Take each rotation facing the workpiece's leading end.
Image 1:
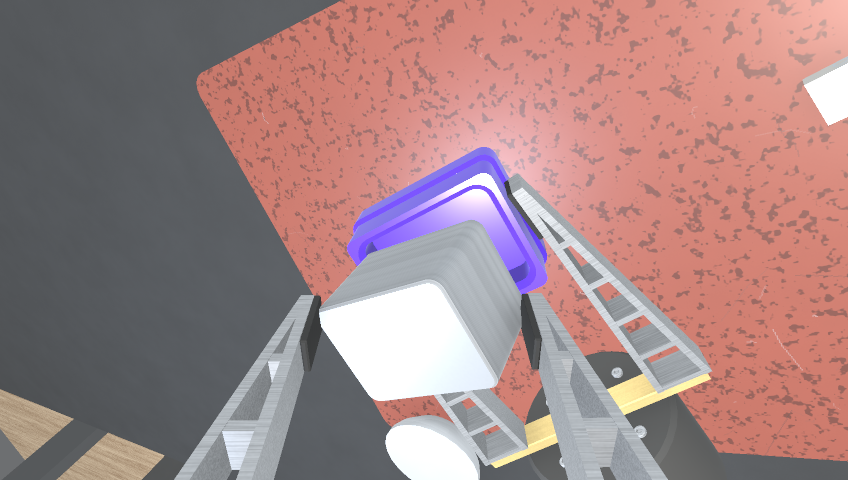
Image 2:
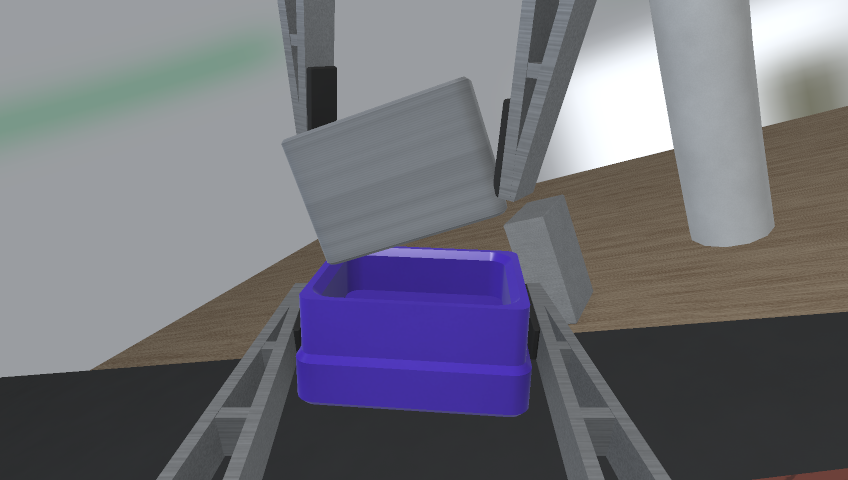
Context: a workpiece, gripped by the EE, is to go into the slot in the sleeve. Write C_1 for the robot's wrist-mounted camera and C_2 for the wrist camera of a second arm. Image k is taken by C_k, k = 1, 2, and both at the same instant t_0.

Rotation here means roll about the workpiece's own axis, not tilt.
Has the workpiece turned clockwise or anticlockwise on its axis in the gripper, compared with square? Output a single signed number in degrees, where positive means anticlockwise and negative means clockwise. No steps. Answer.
-31
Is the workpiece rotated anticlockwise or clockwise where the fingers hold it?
clockwise
